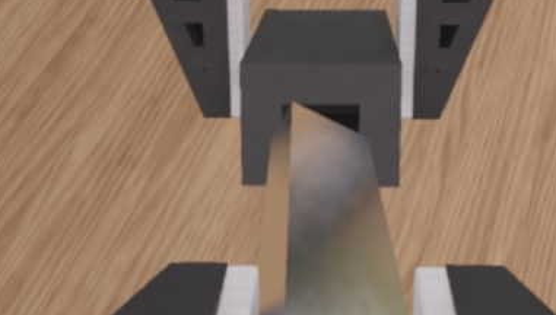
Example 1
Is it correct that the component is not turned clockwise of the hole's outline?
No
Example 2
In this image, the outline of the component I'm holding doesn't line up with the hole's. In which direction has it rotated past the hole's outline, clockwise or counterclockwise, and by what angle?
Clockwise, 27°.
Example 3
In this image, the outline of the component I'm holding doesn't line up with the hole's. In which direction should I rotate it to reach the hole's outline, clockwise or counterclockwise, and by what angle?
Counterclockwise, 27°.
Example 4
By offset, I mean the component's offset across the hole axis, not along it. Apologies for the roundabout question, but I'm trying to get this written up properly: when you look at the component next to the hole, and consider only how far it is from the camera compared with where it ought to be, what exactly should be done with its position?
Move it farther from the camera
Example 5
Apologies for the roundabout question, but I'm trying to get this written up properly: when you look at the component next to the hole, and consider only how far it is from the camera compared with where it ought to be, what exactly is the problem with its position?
It's too close to the camera
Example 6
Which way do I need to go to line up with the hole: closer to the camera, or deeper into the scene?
Deeper into the scene.
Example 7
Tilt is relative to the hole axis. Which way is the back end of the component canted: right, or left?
It's canted right.
